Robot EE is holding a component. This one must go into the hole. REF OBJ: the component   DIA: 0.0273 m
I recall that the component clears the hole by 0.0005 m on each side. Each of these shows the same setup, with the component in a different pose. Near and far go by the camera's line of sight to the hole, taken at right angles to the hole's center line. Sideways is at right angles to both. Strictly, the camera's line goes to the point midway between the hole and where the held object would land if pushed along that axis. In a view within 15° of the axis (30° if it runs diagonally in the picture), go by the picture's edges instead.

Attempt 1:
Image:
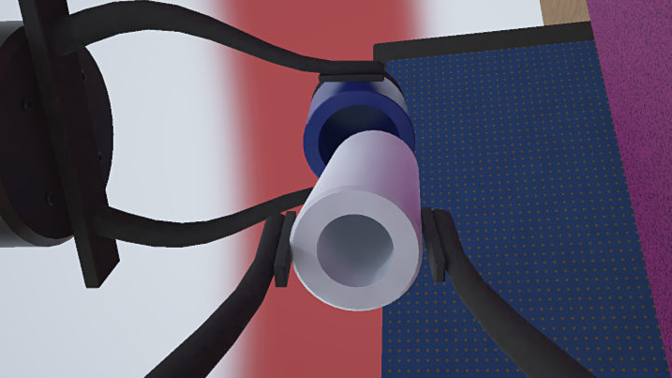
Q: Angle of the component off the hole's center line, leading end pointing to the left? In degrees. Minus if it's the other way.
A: -5.2
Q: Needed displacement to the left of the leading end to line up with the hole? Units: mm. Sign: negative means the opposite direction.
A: 4.1
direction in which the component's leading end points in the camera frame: [0.07, -0.21, 0.98]
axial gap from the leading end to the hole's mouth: 23.9 mm

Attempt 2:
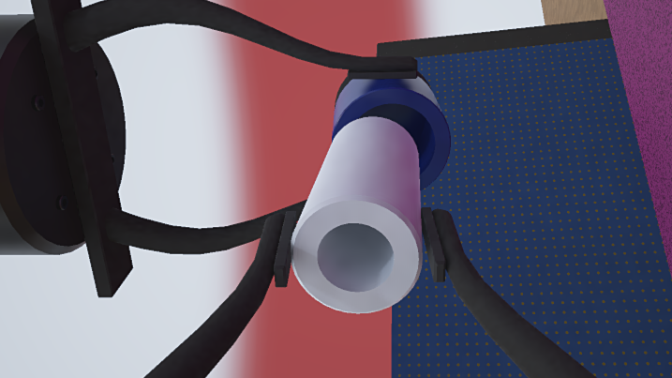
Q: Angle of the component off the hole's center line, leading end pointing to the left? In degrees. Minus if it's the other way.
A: -5.2
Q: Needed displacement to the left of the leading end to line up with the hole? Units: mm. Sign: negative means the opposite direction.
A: -6.1
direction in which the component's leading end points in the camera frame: [0.06, -0.31, 0.95]
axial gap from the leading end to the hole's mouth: 11.6 mm

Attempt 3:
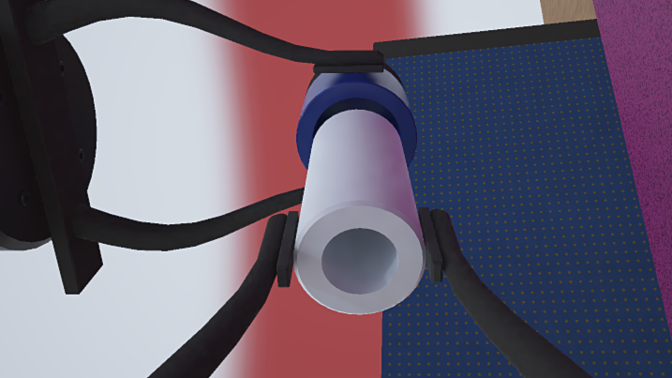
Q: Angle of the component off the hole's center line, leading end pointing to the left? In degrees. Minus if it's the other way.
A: 0.0
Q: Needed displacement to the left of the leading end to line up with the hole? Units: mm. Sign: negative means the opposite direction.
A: 0.0
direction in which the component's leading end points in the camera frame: [-0.04, -0.36, 0.93]
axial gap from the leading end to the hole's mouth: 10.4 mm

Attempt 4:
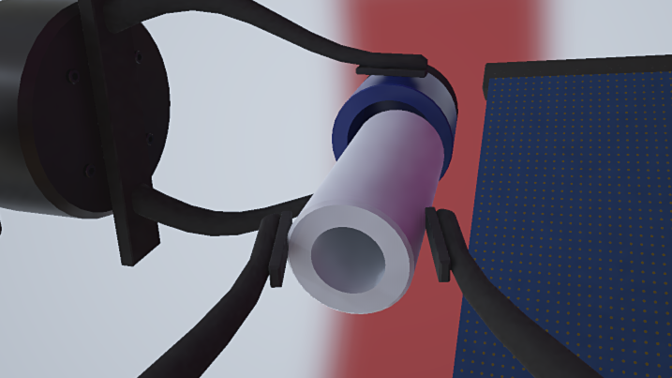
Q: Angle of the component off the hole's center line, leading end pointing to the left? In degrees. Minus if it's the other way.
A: -1.3
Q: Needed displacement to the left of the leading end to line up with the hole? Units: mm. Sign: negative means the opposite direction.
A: 3.2
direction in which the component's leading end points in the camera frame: [0.22, -0.36, 0.91]
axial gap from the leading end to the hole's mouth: 7.8 mm

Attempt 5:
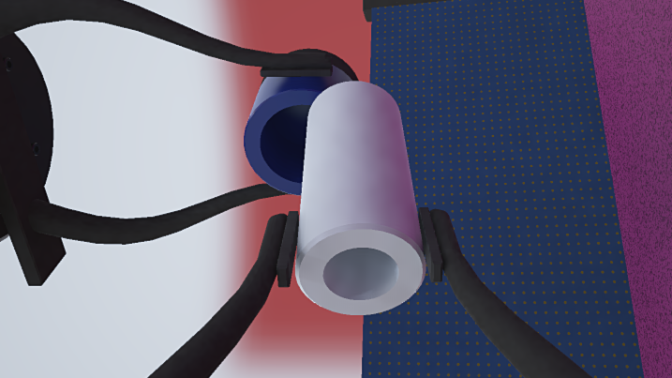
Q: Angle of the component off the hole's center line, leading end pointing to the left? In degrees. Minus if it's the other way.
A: 1.0
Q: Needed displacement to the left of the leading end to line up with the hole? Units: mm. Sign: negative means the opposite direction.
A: 14.7
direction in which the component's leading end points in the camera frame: [-0.05, -0.57, 0.82]
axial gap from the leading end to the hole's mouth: 10.3 mm

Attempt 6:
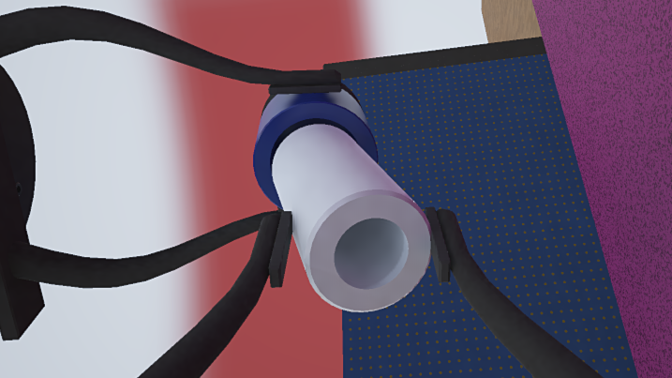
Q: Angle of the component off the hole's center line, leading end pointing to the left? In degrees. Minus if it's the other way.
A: 9.0
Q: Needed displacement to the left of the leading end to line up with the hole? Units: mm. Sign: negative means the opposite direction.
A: 0.2
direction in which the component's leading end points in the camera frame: [-0.28, -0.26, 0.93]
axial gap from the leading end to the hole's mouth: 5.2 mm

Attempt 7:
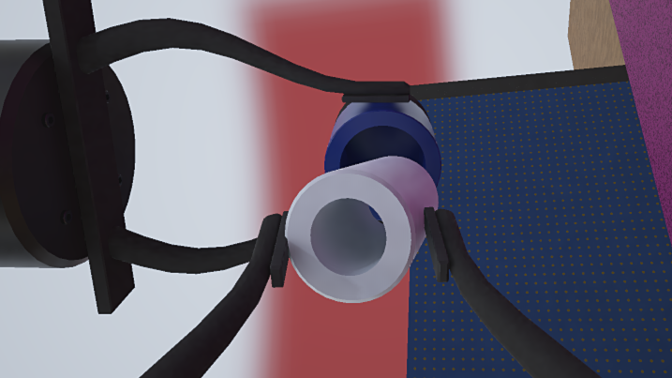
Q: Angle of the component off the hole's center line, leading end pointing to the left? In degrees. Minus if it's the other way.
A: -9.6
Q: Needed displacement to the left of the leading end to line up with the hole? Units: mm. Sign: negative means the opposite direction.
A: 3.1
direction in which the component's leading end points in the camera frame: [0.19, -0.03, 0.98]
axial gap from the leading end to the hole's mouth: 15.9 mm
